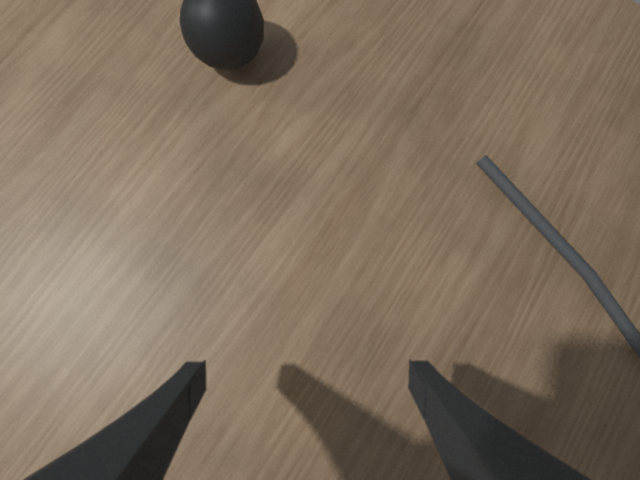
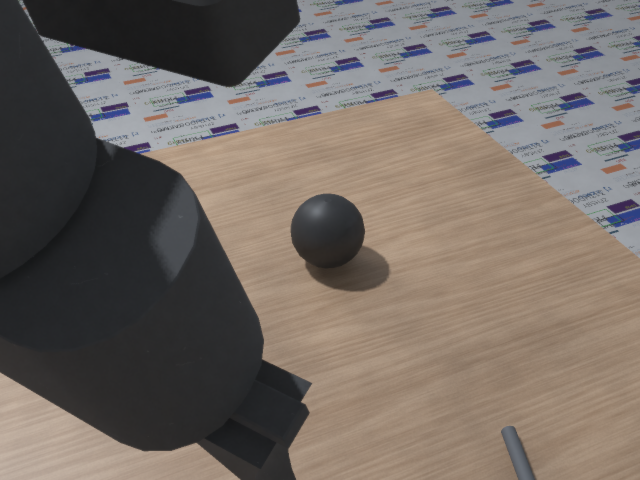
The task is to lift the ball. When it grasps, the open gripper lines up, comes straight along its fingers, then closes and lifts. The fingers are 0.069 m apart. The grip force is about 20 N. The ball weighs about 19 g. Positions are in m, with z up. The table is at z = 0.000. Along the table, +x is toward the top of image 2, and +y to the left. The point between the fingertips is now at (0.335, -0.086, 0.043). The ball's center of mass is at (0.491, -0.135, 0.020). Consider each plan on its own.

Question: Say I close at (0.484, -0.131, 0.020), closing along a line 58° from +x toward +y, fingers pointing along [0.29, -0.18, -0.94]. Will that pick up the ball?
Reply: Yes.

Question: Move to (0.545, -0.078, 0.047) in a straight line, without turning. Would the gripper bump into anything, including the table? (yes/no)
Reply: no

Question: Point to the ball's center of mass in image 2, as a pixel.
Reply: (327, 230)

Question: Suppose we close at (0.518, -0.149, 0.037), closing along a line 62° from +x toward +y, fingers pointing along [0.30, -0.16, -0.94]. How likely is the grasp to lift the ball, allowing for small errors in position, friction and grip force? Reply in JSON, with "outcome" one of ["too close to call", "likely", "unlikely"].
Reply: {"outcome": "unlikely"}

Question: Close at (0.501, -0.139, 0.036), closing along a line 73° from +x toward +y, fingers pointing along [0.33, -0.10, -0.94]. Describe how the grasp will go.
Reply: It slips out of the fingers as they lift.

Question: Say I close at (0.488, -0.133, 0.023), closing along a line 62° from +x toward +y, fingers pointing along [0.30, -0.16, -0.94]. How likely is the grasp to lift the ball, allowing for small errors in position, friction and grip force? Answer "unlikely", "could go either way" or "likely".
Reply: likely

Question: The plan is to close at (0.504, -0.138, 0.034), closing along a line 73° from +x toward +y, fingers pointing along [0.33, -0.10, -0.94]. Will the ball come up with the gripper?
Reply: No.

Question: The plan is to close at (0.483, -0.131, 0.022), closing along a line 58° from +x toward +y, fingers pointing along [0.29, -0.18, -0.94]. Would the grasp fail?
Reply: No.
